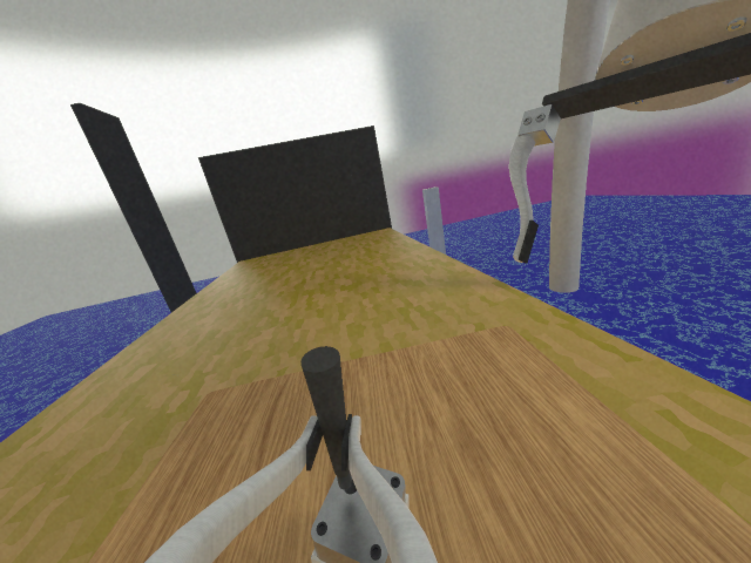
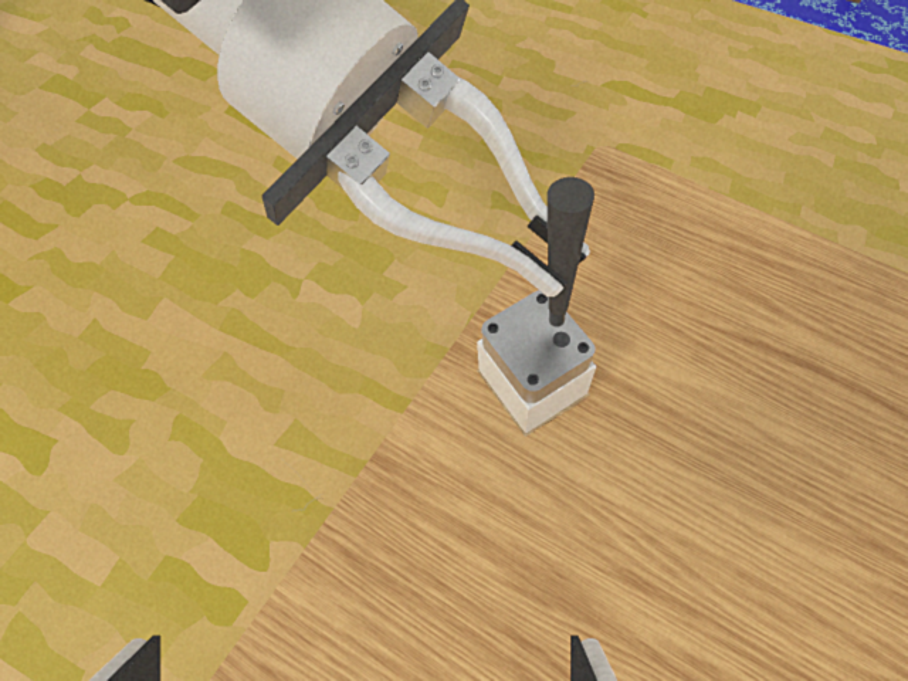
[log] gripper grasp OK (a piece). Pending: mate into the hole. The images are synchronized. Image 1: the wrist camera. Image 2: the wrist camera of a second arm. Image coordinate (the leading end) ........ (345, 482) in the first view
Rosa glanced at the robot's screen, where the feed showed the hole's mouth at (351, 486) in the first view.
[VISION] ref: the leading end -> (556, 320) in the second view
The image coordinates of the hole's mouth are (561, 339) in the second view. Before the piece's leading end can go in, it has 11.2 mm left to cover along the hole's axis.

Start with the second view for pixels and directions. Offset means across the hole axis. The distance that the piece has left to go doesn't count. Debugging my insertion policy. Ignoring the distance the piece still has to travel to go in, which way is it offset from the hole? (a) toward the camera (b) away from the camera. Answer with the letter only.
b
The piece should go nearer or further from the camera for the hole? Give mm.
Nearer, 3.4 mm.
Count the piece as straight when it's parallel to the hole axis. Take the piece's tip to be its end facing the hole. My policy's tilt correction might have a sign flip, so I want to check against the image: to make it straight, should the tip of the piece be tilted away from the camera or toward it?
The tip should be tilted away from the camera.
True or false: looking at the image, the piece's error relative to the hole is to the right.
False
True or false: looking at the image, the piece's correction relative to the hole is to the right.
True
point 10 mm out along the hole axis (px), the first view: (349, 474)
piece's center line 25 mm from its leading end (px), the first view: (339, 451)
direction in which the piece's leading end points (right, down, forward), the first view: [0.08, 0.91, 0.41]
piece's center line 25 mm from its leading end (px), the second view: (560, 290)
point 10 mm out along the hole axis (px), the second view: (563, 329)
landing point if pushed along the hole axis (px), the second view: (554, 331)
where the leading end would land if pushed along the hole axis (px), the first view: (347, 495)
